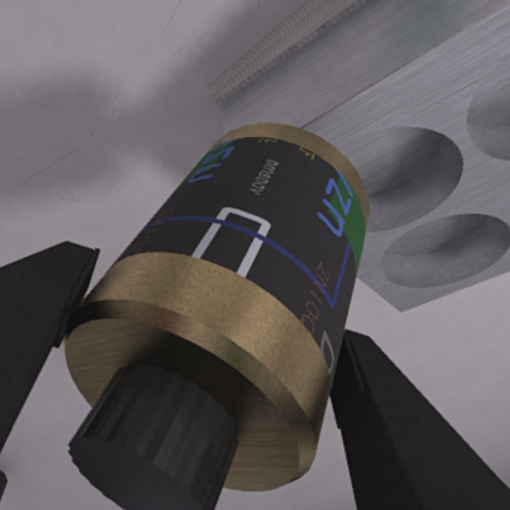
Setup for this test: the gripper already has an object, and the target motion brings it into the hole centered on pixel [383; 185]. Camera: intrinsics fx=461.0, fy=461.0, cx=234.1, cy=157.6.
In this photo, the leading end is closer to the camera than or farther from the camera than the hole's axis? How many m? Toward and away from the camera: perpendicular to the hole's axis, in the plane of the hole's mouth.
closer, 0.027 m
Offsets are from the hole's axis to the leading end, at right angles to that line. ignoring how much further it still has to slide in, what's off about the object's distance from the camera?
it's too close
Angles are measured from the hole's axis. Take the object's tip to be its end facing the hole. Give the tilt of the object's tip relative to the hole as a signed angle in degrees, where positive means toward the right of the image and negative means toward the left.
+20°
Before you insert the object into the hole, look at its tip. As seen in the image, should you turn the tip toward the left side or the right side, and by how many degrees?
The left side, 20 degrees
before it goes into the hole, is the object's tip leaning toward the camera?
no
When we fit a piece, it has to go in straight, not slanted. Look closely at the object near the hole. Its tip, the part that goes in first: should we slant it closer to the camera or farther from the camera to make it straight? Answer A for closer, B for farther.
A
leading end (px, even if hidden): (282, 196)
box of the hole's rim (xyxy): [306, 126, 463, 232]
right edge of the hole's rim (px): (463, 164)
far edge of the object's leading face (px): (295, 257)
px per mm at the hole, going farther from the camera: 1.9
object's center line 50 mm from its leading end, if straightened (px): (316, 386)
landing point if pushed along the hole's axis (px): (274, 155)
